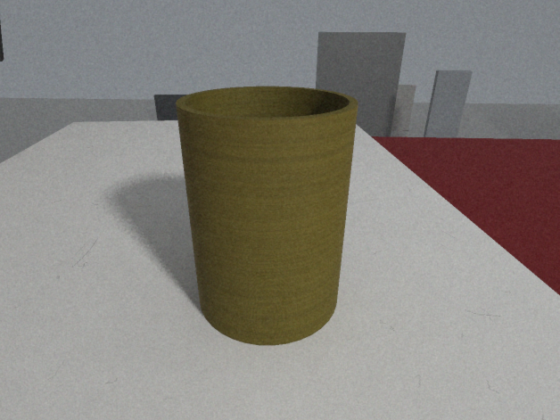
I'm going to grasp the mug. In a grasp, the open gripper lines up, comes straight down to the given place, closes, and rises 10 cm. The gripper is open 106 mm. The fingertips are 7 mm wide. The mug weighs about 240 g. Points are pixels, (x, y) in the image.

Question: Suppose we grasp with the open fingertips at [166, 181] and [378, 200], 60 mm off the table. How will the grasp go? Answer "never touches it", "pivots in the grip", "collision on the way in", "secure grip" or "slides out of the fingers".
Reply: secure grip
